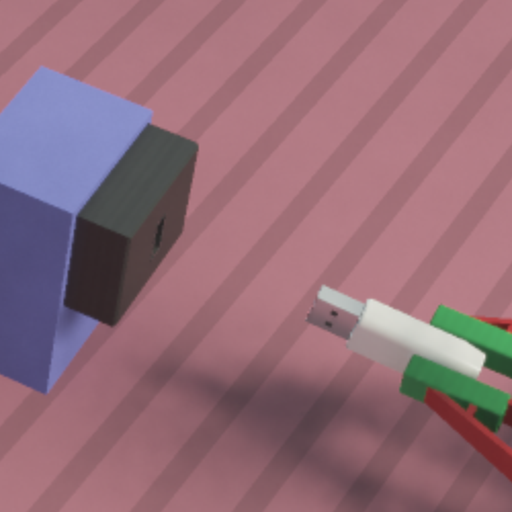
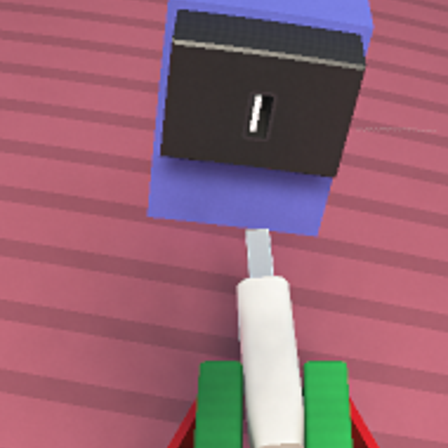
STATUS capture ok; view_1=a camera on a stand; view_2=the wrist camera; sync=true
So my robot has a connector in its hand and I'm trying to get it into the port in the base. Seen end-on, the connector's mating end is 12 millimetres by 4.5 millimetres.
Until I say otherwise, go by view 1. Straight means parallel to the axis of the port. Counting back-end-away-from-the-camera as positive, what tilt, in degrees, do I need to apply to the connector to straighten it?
-11 degrees
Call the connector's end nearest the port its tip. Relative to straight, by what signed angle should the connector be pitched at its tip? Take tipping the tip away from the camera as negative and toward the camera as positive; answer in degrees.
-11°
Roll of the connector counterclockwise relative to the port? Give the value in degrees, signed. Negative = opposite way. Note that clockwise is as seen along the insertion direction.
+9
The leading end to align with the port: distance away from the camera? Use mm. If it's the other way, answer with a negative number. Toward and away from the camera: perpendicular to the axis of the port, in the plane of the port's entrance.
0
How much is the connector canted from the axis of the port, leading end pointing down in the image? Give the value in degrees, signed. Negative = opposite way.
-2
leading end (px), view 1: (313, 303)
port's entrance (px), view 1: (158, 237)
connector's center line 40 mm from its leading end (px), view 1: (457, 368)
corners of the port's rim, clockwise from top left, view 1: (164, 215), (158, 248), (151, 259), (157, 225)
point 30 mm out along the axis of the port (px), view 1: (261, 281)
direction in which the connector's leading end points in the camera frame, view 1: [-0.90, -0.41, 0.15]
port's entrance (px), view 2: (259, 116)
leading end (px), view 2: (257, 247)
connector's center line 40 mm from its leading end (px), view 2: (276, 434)
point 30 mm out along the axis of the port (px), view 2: (257, 198)
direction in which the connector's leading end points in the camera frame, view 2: [-0.09, -0.87, 0.49]
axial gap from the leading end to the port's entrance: 45 mm
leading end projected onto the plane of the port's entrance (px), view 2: (259, 117)
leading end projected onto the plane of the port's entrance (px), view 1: (158, 237)
